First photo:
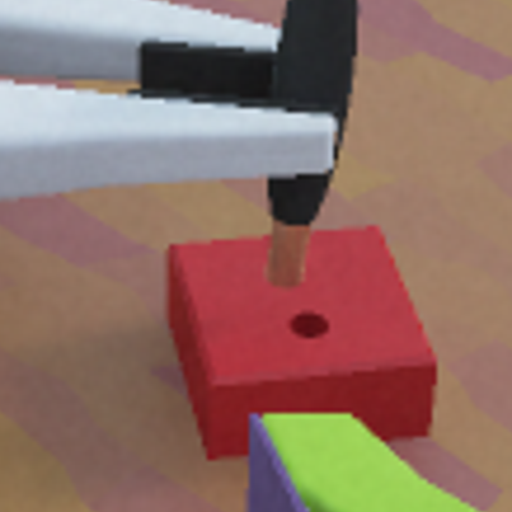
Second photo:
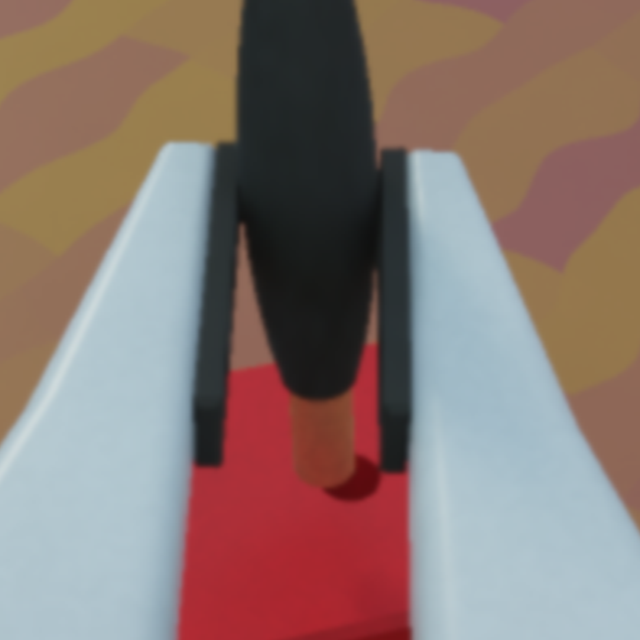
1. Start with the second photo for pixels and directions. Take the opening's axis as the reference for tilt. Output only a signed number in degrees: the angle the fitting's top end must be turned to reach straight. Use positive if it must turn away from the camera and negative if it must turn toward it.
-4
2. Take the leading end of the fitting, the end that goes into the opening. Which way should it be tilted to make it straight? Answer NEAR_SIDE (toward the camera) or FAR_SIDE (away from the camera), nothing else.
FAR_SIDE
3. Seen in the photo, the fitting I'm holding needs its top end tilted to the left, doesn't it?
No
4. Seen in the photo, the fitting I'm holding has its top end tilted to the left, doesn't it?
Yes
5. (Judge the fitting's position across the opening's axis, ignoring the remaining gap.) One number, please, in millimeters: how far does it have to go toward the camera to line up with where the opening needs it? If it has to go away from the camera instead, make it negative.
-4 mm
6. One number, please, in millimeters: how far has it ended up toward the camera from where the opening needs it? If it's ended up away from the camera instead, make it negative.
+4 mm
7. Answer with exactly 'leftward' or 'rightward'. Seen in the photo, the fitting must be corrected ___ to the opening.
rightward
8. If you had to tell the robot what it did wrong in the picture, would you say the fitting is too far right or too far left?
I'd say it's too far left.
